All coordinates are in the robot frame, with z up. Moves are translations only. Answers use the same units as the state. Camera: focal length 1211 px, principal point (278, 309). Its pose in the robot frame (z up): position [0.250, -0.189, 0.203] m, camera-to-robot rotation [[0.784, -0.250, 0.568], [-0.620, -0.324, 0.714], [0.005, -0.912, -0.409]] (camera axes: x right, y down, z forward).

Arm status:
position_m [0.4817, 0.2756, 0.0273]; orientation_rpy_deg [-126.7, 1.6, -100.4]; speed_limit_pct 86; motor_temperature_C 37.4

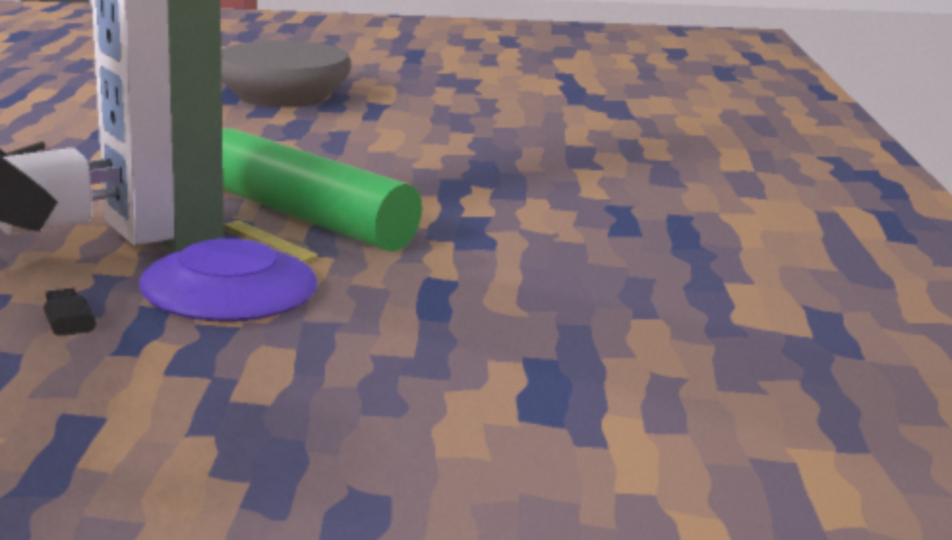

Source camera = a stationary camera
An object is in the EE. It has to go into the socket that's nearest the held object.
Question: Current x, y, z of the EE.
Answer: [0.4817, 0.2756, 0.0273]
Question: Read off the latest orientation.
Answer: [-126.7, 1.6, -100.4]
